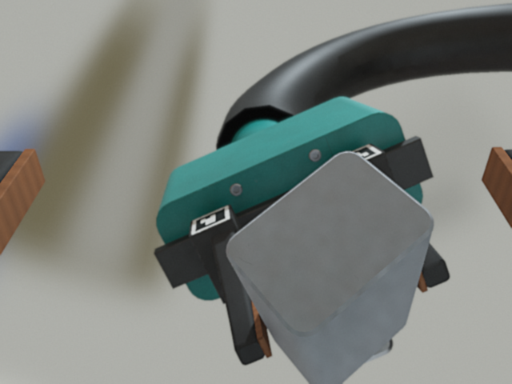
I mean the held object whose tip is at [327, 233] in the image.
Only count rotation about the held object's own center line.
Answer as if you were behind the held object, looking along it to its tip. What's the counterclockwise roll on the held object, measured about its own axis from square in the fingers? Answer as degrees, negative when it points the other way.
-19
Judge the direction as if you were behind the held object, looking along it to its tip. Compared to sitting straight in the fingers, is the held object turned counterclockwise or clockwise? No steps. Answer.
Clockwise
